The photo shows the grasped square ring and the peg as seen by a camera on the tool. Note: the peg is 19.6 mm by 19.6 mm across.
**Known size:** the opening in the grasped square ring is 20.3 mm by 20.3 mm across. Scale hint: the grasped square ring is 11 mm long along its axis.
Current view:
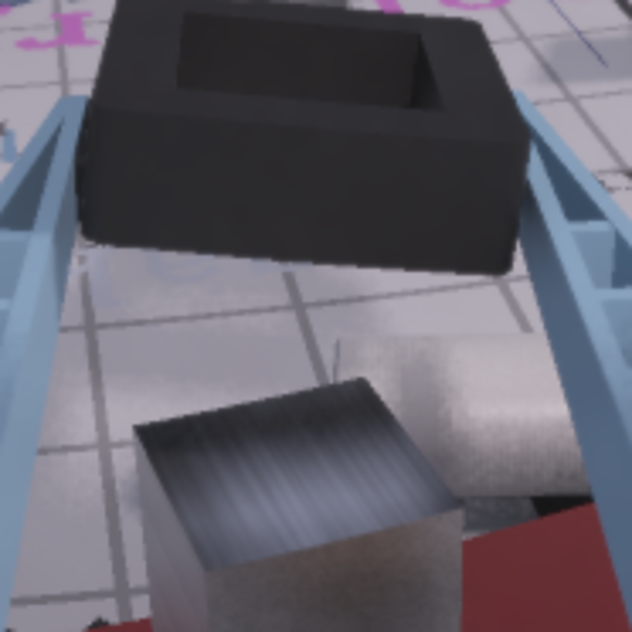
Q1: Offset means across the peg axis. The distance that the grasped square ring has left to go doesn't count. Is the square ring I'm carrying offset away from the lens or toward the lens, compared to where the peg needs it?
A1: It's offset away from the lens.
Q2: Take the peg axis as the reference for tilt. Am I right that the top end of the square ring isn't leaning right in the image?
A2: No
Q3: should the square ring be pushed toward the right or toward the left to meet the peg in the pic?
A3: toward the left
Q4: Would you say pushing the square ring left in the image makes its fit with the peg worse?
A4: No
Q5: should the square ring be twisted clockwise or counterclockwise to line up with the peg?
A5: counterclockwise
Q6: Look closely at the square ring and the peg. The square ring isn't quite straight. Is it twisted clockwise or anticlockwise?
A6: clockwise
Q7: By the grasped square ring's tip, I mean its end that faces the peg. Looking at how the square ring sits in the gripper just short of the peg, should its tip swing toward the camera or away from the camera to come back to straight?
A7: Its tip should swing 5° away from the camera.
